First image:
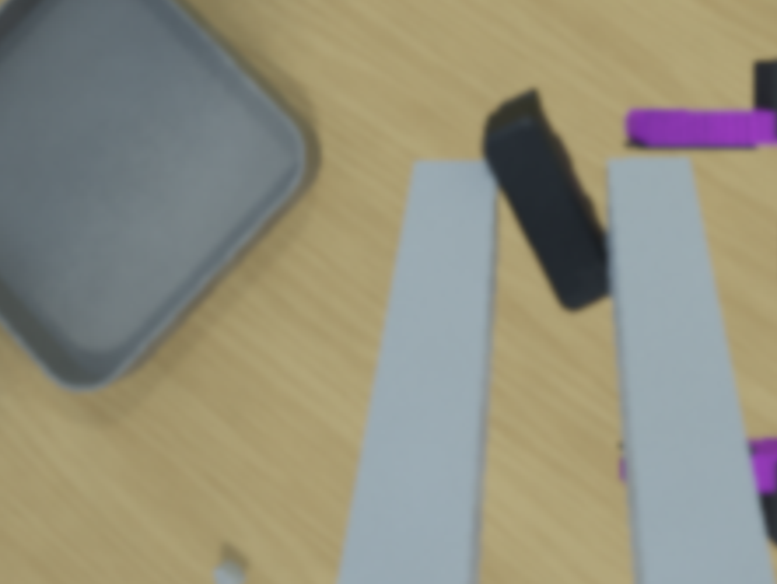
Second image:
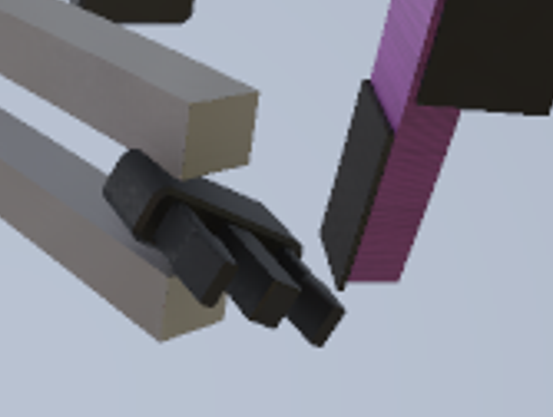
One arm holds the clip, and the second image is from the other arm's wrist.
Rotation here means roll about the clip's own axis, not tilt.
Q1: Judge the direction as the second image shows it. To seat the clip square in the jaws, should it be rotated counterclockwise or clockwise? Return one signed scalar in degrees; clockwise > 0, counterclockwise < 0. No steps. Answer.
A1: -25
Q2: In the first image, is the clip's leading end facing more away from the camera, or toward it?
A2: away
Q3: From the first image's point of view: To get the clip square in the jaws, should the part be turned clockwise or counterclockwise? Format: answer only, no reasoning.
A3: clockwise
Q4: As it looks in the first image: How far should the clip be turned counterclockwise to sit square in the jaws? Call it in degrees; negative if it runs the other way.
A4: -25
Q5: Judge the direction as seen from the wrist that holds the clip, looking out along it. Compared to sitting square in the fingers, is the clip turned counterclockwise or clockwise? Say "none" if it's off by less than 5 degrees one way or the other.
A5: counterclockwise
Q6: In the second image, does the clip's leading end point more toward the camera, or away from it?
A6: toward
